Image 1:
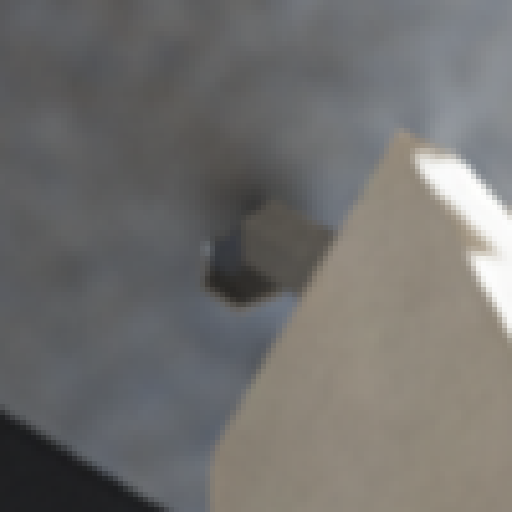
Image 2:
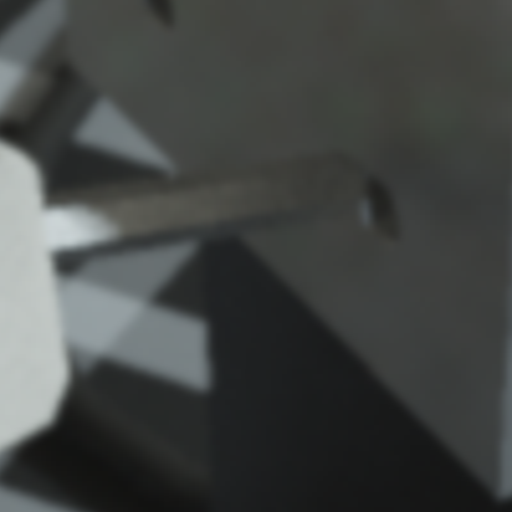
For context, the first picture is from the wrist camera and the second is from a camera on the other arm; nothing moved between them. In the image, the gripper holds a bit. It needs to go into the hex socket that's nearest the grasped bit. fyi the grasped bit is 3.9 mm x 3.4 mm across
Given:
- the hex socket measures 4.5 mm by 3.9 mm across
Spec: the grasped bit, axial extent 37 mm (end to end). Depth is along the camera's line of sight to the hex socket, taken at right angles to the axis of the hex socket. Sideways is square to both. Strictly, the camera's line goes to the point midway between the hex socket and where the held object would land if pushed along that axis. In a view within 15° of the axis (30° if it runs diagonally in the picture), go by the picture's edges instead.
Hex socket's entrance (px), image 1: (246, 268)
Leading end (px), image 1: (273, 237)
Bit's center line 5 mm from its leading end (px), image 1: (298, 252)
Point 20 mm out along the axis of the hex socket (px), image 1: (300, 420)
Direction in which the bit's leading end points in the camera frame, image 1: [-0.10, -0.19, 0.98]
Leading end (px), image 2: (351, 182)
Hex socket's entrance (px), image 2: (378, 209)
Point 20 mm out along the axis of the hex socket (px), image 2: (81, 325)
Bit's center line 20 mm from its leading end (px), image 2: (48, 230)
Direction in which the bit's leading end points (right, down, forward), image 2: [0.80, -0.16, 0.58]
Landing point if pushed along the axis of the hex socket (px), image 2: (375, 172)
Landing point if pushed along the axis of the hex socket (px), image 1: (269, 226)
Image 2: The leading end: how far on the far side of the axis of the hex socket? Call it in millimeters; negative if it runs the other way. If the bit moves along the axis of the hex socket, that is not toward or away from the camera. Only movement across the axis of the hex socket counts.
-1.4
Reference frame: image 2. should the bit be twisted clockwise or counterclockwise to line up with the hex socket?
clockwise
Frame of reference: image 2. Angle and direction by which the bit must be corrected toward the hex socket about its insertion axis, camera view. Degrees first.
7° clockwise
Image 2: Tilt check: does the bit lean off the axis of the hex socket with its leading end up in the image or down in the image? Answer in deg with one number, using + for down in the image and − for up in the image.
10
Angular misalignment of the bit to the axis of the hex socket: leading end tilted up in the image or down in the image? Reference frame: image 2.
Down
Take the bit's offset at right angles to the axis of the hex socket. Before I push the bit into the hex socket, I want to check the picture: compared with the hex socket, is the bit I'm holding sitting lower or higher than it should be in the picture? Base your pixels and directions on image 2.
higher
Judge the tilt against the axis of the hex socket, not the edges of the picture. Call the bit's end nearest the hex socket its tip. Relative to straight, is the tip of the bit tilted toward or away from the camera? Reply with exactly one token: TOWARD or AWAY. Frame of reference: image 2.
AWAY
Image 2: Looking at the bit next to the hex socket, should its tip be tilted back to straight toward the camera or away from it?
Its tip should be tilted back toward the camera.
